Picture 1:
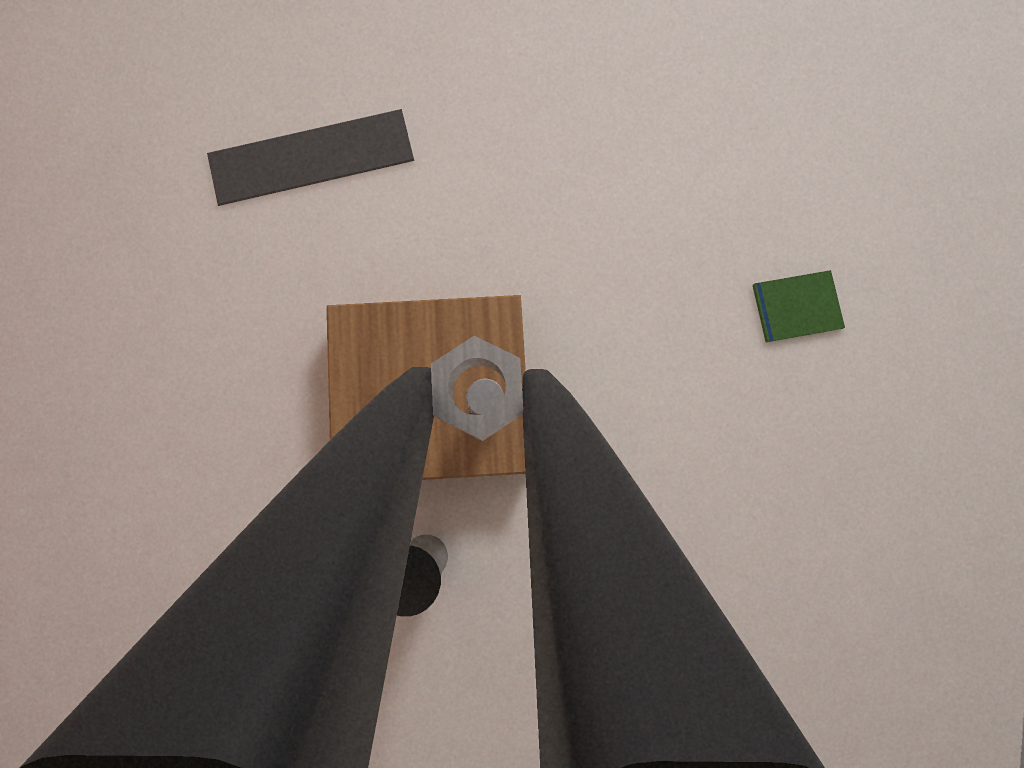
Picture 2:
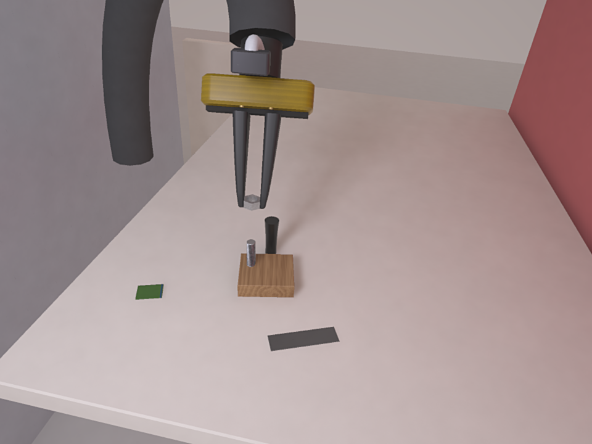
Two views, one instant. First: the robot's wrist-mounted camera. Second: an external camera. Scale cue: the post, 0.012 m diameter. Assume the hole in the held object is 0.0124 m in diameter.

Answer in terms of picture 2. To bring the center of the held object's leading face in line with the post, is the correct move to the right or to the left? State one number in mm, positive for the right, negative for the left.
-1
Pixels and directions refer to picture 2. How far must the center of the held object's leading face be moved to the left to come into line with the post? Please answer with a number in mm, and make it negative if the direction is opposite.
+1
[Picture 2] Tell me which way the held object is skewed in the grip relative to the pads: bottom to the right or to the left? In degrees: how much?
Hard to tell from this view: probably between 23 degrees left and 5 degrees right. A closer look or another angle would help.
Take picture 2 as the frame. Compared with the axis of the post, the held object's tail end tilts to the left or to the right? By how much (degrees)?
right, 2 degrees
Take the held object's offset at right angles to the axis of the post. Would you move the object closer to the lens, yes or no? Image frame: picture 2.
Yes
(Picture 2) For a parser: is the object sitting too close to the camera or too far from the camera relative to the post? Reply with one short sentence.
It is too far from the camera.
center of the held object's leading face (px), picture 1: (479, 392)
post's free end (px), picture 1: (485, 397)
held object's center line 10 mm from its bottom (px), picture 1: (476, 386)
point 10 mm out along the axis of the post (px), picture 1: (484, 393)
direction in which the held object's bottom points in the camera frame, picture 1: [0.02, 0.14, 0.99]
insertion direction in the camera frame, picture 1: [-0.02, 0.13, 0.99]
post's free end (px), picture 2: (251, 241)
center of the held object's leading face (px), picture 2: (251, 205)
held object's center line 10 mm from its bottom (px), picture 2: (252, 199)
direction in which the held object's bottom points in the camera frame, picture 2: [-0.10, 0.82, 0.57]
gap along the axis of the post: 51 mm
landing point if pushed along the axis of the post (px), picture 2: (251, 239)
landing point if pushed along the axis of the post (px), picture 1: (484, 412)
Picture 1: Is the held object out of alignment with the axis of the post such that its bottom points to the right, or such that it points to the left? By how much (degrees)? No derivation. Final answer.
right, 2 degrees
